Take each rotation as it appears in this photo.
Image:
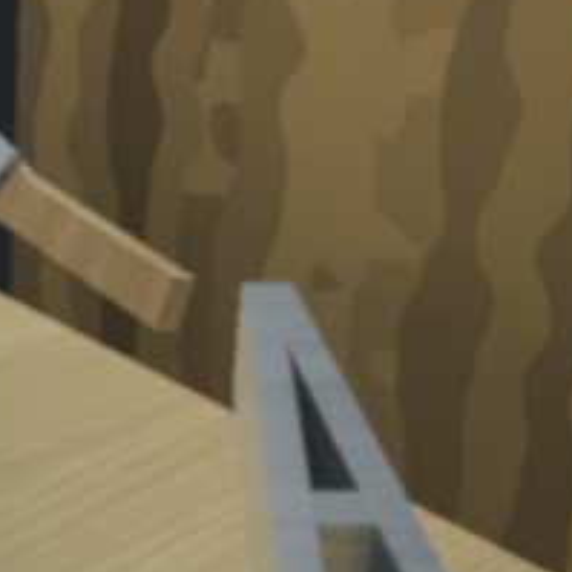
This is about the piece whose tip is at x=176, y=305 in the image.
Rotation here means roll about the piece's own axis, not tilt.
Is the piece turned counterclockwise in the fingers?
yes
